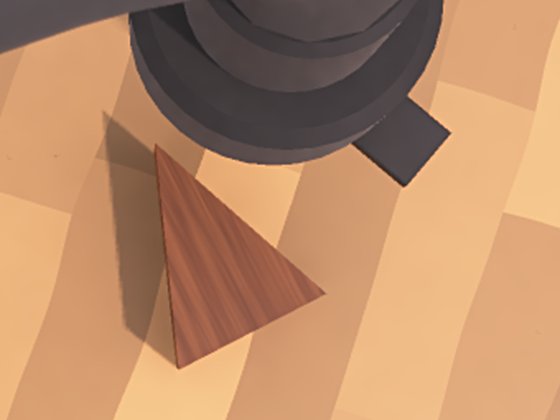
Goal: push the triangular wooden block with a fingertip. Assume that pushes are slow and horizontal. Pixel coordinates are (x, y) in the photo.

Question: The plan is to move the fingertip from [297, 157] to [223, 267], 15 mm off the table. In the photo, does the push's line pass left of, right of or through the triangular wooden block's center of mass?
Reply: Through it

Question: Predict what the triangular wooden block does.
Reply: It slides along with almost no turn.
